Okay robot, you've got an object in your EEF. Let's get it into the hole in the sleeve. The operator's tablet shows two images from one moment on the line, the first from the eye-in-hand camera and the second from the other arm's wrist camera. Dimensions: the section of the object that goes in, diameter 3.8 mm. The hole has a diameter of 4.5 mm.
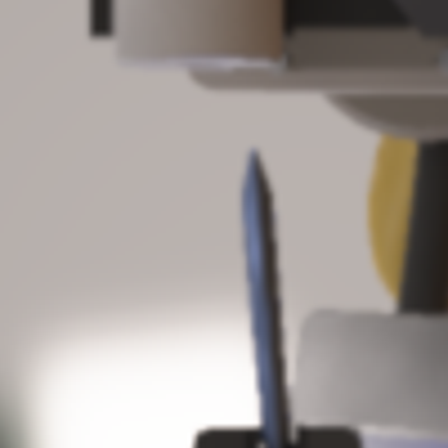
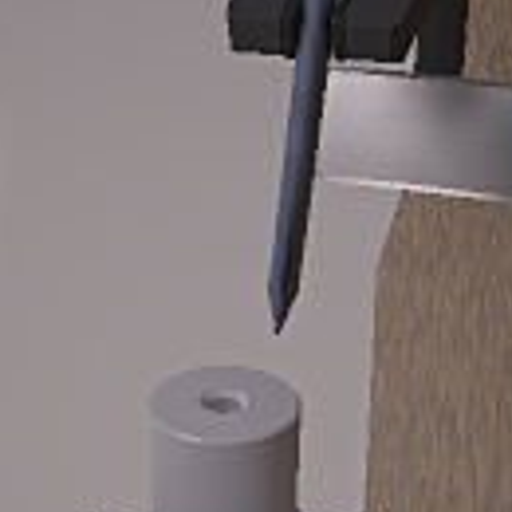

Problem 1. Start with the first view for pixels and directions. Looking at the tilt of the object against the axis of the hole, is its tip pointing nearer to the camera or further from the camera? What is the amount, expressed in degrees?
6 degrees further
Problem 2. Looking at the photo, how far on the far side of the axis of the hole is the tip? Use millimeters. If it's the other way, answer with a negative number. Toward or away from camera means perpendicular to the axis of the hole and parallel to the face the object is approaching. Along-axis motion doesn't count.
-0.9
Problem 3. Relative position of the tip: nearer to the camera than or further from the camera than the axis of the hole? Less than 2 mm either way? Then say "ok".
ok
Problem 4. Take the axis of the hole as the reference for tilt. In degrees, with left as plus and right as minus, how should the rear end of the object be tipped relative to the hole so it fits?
+4°
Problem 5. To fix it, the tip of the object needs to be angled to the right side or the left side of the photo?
It needs to be angled to the right side.
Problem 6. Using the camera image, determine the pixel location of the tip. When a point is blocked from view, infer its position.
(253, 147)
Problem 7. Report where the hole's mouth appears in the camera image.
(198, 64)
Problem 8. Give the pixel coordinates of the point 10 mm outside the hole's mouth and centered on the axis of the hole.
(198, 149)
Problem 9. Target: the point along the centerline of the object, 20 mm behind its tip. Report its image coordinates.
(266, 318)
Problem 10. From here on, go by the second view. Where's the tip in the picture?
(276, 334)
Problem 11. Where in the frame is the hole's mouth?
(224, 400)
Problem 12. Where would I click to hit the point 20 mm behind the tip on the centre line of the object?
(298, 170)
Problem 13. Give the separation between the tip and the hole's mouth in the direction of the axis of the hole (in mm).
9.8
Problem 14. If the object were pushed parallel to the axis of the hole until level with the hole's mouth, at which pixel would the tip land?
(274, 406)
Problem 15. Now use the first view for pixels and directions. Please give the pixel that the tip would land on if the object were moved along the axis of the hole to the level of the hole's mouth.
(253, 63)
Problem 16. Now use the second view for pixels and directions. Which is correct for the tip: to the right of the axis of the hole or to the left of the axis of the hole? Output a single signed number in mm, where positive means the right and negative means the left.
6.3
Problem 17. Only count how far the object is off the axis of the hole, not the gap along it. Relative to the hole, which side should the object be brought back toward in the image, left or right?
Left
